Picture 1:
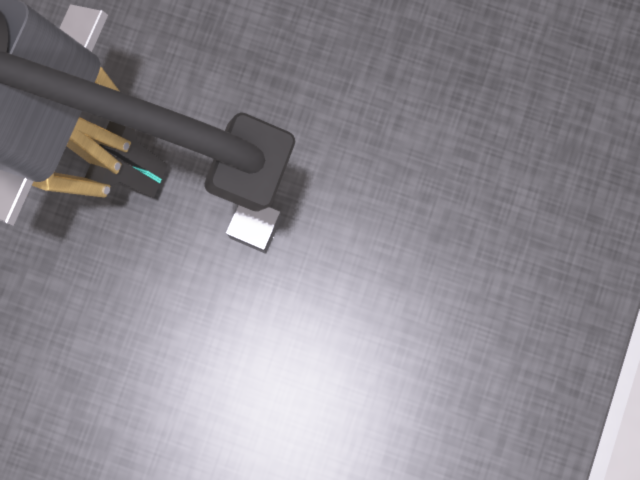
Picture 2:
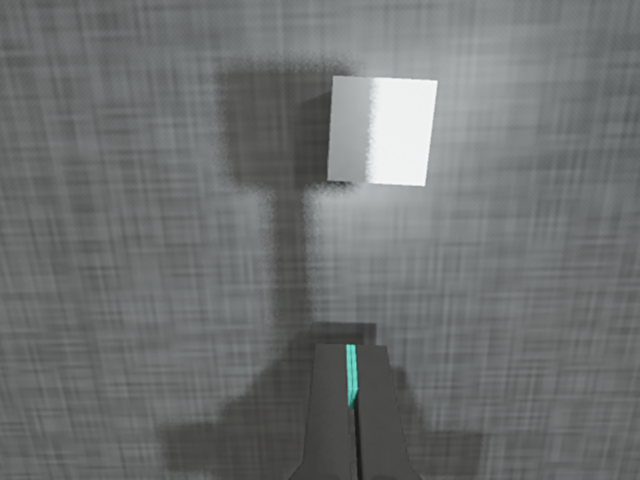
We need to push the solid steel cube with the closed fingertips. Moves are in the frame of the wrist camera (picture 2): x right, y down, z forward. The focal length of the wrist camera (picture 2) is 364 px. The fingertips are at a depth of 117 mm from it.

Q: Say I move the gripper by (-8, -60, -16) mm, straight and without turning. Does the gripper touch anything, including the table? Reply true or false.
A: true

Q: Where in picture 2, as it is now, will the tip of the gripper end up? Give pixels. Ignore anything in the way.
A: (326, 159)
